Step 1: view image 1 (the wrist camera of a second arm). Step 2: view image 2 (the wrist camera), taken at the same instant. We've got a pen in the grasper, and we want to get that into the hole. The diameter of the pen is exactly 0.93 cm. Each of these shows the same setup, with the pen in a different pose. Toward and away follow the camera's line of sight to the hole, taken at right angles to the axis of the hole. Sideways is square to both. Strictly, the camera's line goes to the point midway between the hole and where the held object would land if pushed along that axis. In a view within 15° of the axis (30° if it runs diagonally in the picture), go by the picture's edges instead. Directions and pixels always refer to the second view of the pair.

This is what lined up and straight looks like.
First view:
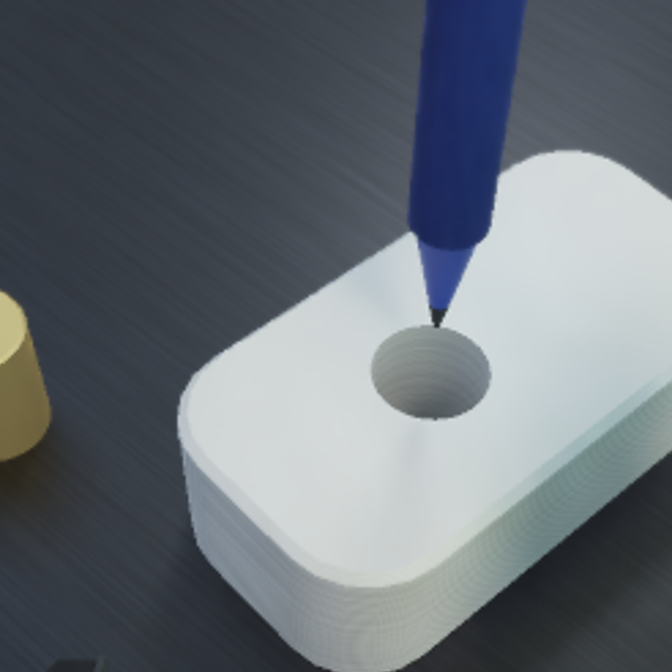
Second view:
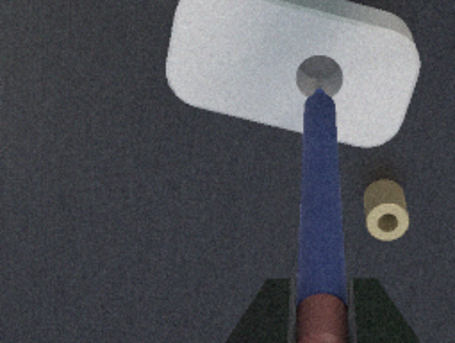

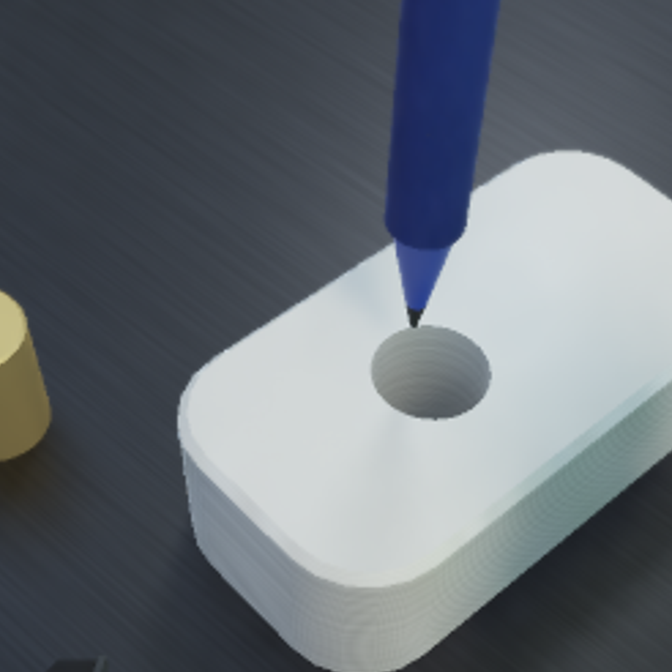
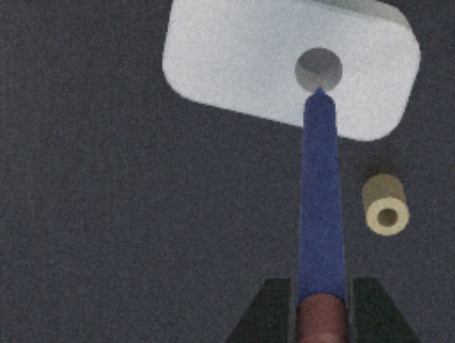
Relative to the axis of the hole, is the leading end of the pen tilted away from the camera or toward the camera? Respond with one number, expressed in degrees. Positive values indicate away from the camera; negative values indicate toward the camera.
0

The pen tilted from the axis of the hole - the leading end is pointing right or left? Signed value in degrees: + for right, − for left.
+1

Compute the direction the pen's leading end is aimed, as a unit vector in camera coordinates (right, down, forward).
[0.00, -0.48, 0.88]

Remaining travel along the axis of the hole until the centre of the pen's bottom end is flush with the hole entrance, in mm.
6.8 mm

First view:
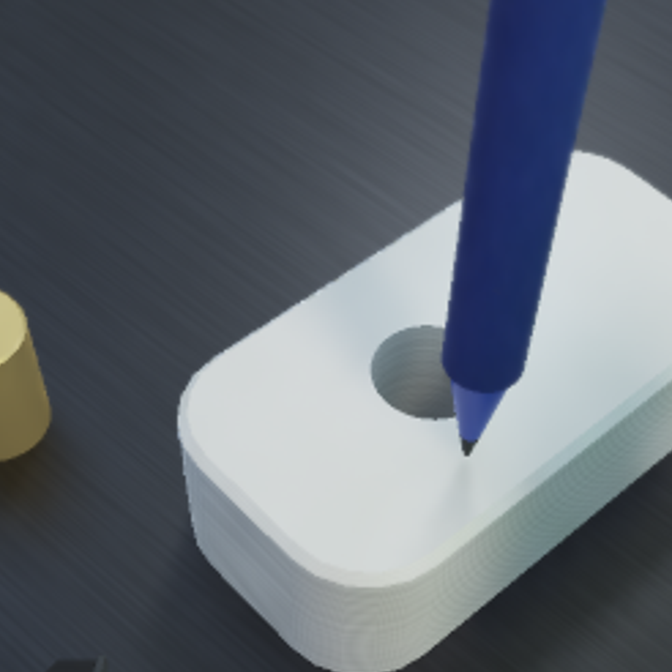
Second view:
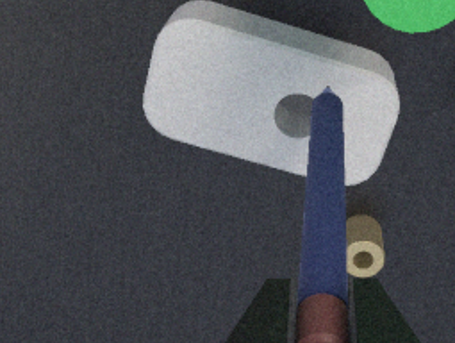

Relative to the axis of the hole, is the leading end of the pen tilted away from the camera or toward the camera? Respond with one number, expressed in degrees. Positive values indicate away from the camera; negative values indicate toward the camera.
0

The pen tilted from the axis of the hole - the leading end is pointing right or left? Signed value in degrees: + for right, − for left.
+1

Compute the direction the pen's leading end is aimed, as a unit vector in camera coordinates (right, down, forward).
[0.02, -0.48, 0.88]

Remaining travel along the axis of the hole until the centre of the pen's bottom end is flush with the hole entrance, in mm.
0.9 mm

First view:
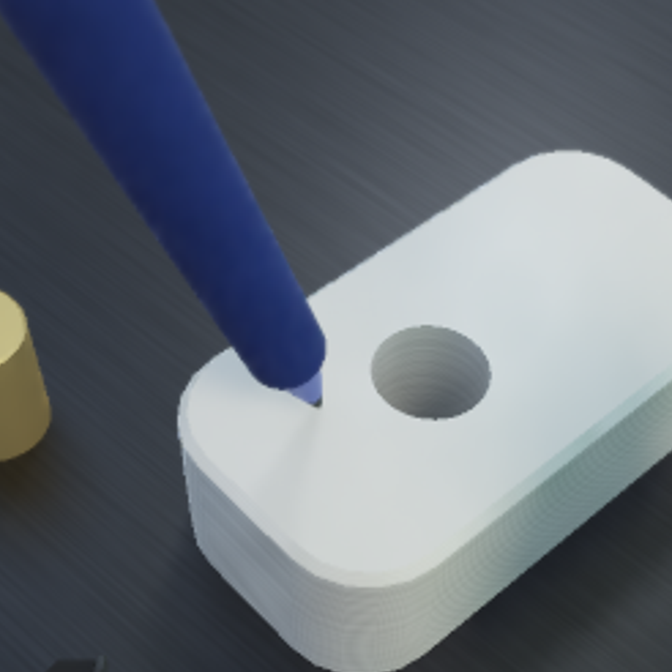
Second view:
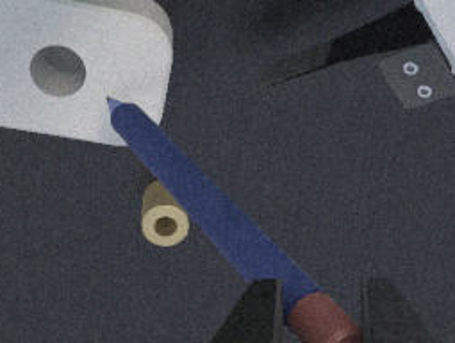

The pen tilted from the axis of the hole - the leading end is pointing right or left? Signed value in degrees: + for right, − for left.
-20

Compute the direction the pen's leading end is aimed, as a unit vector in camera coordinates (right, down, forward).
[-0.51, -0.43, 0.75]

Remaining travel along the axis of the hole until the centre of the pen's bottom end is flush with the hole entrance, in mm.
0.3 mm

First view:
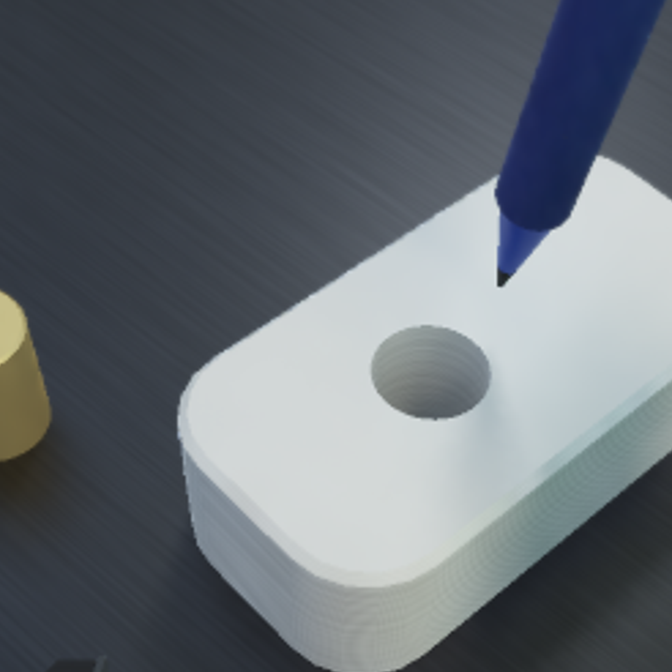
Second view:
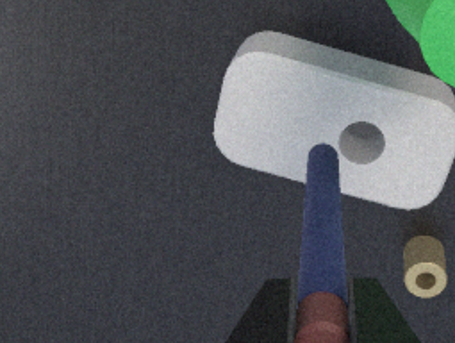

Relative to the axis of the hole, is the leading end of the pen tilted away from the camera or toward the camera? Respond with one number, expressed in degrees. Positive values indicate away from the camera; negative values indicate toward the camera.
+10

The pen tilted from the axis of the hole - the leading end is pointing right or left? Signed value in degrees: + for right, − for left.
-3

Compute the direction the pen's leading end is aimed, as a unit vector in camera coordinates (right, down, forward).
[0.01, -0.33, 0.94]

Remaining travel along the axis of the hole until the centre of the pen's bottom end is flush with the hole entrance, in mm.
6.5 mm

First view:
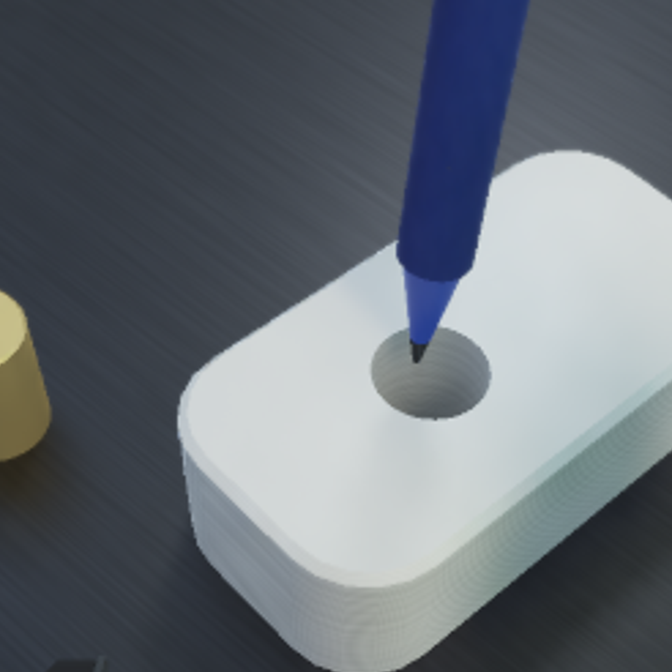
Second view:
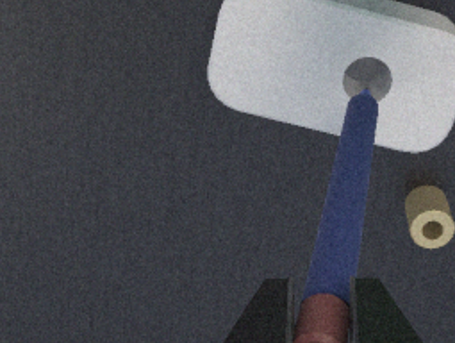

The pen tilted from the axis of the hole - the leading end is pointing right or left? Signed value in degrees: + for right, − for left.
+7

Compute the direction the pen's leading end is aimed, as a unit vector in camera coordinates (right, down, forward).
[0.12, -0.47, 0.87]

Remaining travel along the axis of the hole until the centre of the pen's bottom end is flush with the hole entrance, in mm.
0.2 mm
